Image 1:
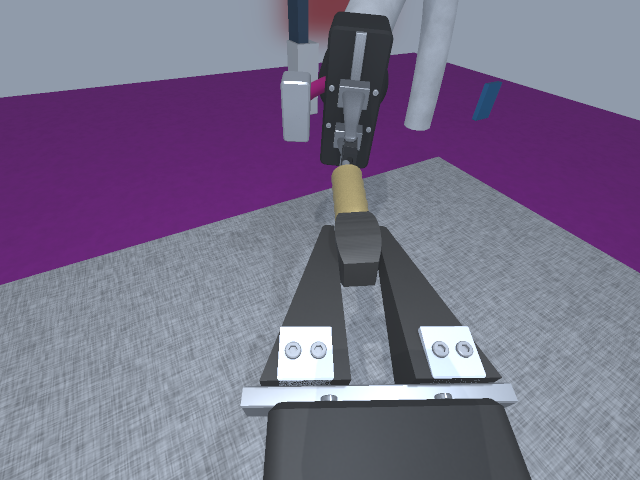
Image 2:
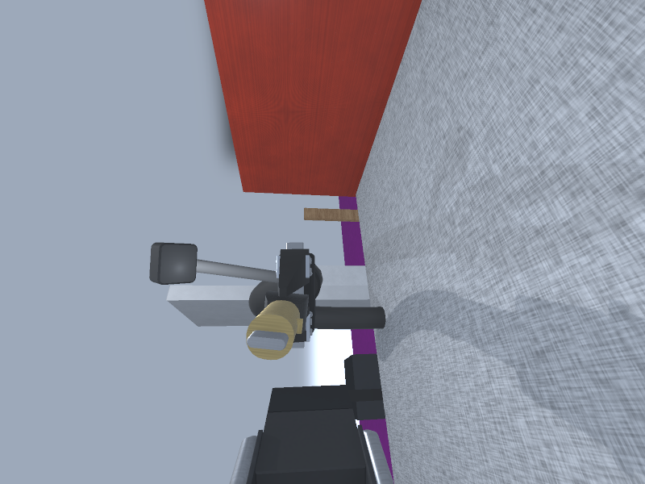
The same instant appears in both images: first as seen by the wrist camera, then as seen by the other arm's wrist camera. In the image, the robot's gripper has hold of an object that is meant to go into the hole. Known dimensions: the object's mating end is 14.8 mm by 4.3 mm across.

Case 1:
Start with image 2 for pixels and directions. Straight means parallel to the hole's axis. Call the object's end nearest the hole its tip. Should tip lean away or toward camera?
away
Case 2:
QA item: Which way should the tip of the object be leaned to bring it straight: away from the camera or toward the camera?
The tip should be leaned 7° away from the camera.
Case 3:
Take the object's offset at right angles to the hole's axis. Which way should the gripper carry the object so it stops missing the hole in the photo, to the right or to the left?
It should carry it to the right.
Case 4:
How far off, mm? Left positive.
16.3 mm
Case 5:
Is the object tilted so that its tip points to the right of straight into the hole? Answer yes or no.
no
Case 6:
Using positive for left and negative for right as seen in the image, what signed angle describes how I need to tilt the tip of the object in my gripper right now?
-4°
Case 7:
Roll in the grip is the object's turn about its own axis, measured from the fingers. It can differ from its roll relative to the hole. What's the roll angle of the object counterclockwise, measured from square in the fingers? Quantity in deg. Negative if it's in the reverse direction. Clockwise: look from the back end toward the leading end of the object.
+7
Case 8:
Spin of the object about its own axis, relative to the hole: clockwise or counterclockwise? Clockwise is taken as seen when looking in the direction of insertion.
Counterclockwise
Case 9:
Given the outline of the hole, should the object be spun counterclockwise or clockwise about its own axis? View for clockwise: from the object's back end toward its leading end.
Clockwise
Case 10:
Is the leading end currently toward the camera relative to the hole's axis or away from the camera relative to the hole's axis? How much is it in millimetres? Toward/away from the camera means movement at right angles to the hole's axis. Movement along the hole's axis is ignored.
Toward, 0.2 mm
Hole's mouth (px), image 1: (348, 166)
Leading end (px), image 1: (345, 170)
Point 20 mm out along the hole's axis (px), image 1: (347, 183)
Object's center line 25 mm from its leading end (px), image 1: (349, 197)
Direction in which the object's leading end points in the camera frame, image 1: [-0.03, -0.76, 0.65]
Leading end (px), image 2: (266, 343)
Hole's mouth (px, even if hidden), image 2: (310, 402)
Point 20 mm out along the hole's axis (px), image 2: (309, 363)
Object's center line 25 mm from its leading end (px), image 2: (276, 325)
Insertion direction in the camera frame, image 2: [0.05, 0.08, -0.99]
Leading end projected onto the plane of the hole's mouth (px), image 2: (249, 394)
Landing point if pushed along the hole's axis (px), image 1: (347, 145)
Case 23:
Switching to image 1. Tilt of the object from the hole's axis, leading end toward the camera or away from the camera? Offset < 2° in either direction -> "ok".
Toward
